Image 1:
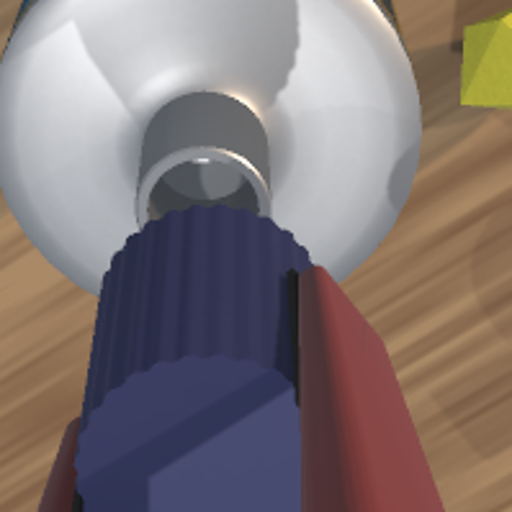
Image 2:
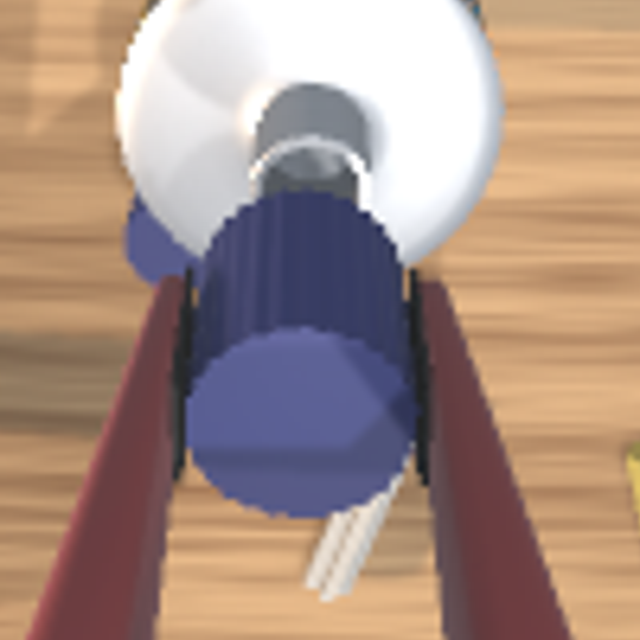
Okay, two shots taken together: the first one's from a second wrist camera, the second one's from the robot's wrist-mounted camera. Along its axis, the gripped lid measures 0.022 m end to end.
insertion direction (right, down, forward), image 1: [-0.01, -0.37, 0.93]

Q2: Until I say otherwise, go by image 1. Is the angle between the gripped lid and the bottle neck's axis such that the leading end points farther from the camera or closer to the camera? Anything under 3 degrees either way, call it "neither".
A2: neither

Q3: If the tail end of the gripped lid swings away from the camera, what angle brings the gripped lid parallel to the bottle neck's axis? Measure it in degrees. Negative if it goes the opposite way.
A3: 0.0
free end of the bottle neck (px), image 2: [311, 192]
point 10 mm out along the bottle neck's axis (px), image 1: [201, 263]
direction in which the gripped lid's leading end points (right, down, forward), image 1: [-0.01, -0.37, 0.93]
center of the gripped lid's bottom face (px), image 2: [301, 279]
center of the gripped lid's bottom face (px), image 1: [212, 306]
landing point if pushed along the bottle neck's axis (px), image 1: [214, 208]
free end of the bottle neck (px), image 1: [203, 210]
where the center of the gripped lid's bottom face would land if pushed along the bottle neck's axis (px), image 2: [302, 188]
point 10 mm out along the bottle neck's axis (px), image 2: [311, 241]
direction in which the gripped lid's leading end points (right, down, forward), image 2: [-0.01, -0.37, 0.93]
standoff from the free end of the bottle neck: 17.5 mm
